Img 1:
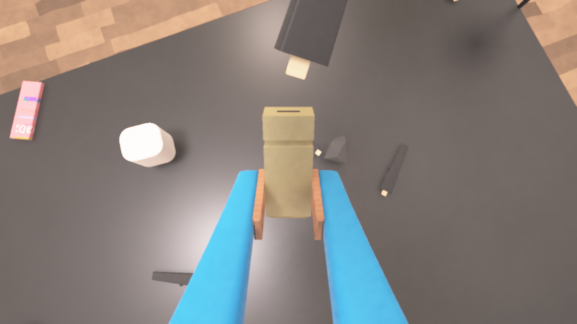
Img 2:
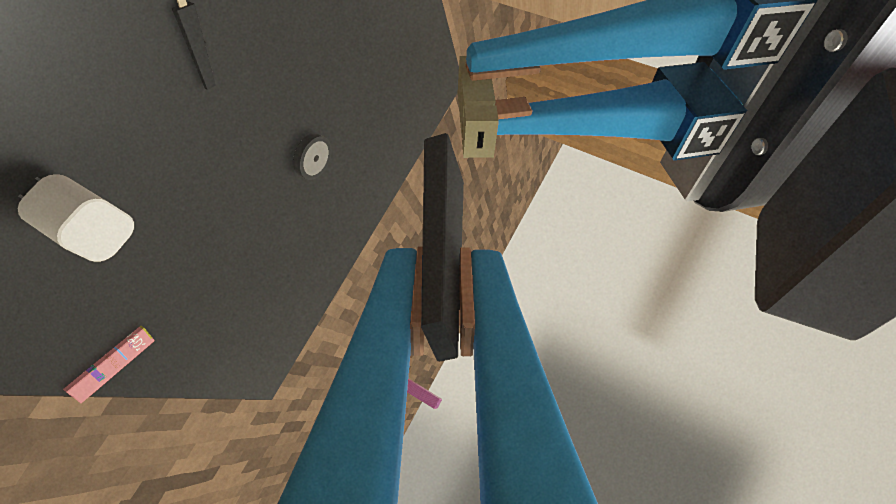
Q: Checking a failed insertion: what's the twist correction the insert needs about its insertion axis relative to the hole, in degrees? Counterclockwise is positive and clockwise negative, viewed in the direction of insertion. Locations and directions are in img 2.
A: -18°

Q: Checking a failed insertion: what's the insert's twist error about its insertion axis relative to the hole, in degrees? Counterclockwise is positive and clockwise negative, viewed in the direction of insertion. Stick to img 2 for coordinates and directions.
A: 18°

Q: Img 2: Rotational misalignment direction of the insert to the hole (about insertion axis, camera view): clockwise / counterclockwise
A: counterclockwise

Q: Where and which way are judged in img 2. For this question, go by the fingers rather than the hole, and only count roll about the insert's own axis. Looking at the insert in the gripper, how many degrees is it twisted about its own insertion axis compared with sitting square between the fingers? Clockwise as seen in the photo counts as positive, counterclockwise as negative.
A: -18°

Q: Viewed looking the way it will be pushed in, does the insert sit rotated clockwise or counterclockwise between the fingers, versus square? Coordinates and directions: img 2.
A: counterclockwise

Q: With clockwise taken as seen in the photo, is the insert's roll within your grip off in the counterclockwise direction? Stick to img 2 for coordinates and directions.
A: Yes

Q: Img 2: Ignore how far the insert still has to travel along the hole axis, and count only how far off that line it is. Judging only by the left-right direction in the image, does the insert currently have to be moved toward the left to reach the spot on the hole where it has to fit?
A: No

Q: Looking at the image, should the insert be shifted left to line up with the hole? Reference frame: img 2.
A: No

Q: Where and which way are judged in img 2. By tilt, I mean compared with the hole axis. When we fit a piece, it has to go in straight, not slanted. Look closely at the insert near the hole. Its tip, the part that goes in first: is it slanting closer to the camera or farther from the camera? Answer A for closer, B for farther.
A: B

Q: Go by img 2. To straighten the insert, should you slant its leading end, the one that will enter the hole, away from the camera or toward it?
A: toward

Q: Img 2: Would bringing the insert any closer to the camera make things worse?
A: Yes
